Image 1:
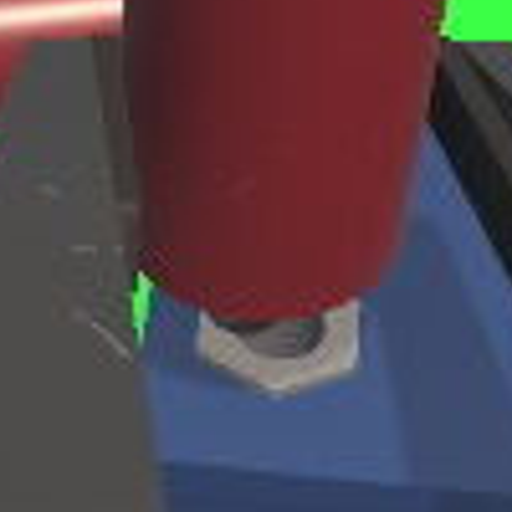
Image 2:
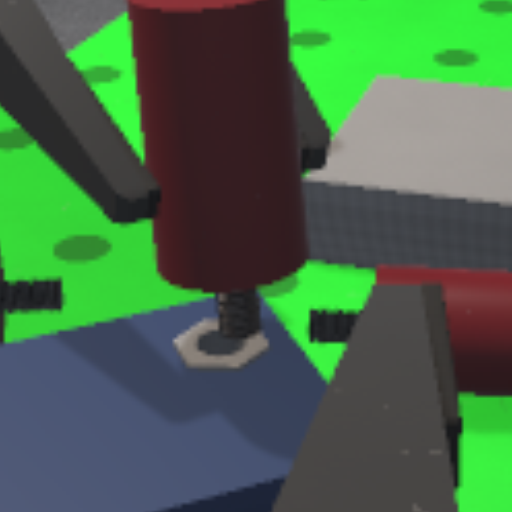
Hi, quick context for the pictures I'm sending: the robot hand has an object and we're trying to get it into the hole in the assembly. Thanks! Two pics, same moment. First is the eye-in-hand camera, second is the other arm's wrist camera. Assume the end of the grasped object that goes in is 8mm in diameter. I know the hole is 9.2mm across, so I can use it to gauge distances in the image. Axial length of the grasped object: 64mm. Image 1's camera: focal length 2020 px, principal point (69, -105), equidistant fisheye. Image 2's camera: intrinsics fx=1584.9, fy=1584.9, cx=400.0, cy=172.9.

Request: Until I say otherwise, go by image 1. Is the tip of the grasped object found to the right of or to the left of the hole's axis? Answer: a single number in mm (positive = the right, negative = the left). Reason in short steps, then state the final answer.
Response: Leading end at (243, 305), hole at (279, 325)
Gap along the axis ≈ 1.8 mm
Pushed straight in, it lands at (242, 318)
Its miss has a component of 37.9 px to the left
Scale that way ≈ 10.31 px/mm
Offset = 37.9 / 10.31 = 3.7 mm
=> -3.7
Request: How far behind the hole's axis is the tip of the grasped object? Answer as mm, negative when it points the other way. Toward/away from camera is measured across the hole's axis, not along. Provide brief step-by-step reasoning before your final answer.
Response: Image 1: leading end at (243, 305), hole at (279, 325)
Image 2: leading end at (240, 330), hole at (221, 342)
Let g be the gap along the axis, d the offset away from image 1's camera, and s the offset to the right in image 1
s ≈ -3.7 mm
In image 1 it looks 1.4 mm out along the axis: 0.71 g + 0.71 d + 0.01 s = 1.4
In image 2 it looks 1.9 mm out along the axis: 0.85 g - 0.51 d - 0.16 s = 1.9
Solving: g = 1.7 mm, d = 0.3 mm
=> +0.3
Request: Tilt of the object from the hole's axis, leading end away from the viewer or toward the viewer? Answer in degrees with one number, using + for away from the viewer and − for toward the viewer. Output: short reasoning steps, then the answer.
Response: Leading end at (243, 305)
30 mm back along its center line: (273, 82)
If it were straight, that would be at (269, 60)
The difference has a component of 20.3 px toward the viewer
At about 7.07 px/mm, that's 20.3 / 7.07 = 2.9 mm
Its rear end leans asin(2.9 / 30) = 6° that way, so its leading end points away from the viewer
=> +6
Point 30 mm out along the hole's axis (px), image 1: (309, 83)
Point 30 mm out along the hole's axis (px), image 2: (213, 194)
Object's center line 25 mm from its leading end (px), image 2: (227, 203)
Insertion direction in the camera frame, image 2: [0.00, 0.90, 0.44]
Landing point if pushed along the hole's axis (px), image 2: (241, 338)
